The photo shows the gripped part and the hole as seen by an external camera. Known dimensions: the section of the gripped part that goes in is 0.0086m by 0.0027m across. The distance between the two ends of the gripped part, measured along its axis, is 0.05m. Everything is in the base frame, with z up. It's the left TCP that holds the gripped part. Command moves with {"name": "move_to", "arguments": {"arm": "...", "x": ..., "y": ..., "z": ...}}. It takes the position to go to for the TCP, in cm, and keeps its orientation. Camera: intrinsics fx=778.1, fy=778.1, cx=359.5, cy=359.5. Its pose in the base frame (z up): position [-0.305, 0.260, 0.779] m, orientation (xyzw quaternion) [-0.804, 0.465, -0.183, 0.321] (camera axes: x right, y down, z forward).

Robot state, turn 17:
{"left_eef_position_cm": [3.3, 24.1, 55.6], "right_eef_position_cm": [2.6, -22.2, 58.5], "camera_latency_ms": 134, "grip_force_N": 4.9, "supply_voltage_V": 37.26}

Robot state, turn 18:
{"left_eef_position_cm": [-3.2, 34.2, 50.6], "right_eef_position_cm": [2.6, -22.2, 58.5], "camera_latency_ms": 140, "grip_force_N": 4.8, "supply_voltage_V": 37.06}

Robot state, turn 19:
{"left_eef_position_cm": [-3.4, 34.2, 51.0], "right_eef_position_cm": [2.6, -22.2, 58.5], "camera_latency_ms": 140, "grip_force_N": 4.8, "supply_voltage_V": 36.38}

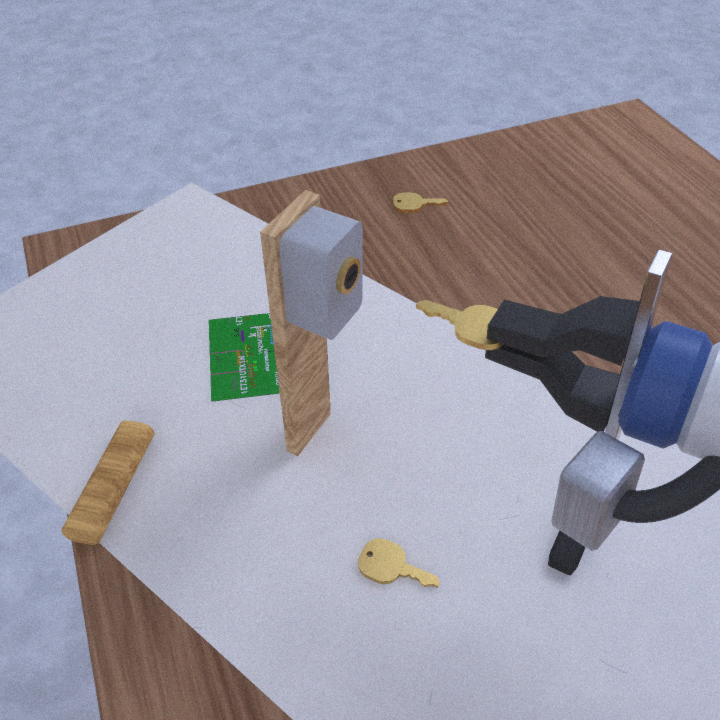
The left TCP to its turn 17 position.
{"name": "move_to", "arguments": {"arm": "left", "x": 3.3, "y": 24.1, "z": 55.6}}
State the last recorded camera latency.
140 ms
